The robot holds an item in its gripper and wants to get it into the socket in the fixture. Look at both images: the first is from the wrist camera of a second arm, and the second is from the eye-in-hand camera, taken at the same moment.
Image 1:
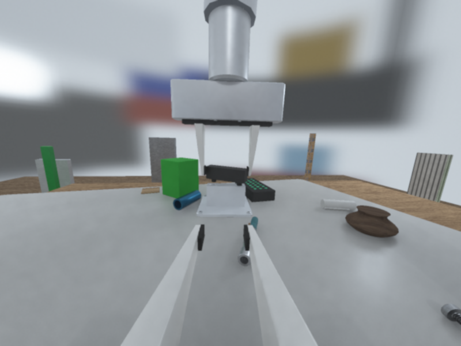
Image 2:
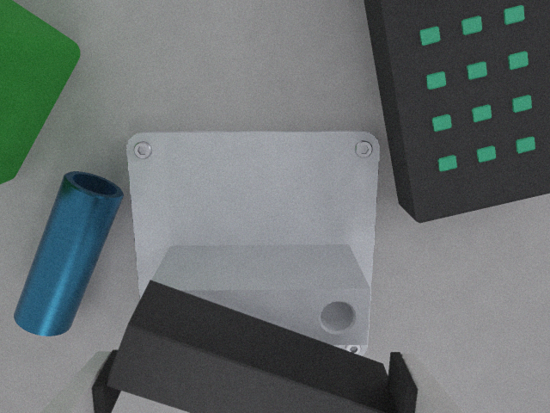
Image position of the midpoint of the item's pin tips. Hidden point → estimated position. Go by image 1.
[226, 183]

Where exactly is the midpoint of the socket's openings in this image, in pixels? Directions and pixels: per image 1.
[226, 184]

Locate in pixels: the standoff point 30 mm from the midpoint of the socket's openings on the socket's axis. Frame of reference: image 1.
[226, 166]

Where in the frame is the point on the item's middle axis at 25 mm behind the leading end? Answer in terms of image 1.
[226, 168]

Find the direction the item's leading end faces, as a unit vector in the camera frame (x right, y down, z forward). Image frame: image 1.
[-0.03, 0.97, 0.24]

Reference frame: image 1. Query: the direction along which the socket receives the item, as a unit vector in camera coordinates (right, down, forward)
[-0.03, 0.98, 0.20]

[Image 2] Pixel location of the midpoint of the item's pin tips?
[259, 334]

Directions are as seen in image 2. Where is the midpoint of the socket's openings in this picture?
[258, 318]

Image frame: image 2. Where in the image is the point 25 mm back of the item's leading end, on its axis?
[257, 399]

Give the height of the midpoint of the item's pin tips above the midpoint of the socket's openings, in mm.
3.0 mm

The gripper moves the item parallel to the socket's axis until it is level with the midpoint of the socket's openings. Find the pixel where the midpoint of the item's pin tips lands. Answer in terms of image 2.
[259, 328]

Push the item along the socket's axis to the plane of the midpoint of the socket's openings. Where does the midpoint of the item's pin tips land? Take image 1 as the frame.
[226, 185]

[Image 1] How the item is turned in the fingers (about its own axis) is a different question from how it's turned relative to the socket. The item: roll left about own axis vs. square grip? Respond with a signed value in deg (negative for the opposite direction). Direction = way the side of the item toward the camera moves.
22

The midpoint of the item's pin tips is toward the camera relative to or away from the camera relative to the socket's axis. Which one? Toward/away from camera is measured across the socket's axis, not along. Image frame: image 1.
toward

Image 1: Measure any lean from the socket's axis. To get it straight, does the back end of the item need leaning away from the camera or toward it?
Away from the camera

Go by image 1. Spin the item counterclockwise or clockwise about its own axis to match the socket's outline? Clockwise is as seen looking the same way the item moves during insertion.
counterclockwise
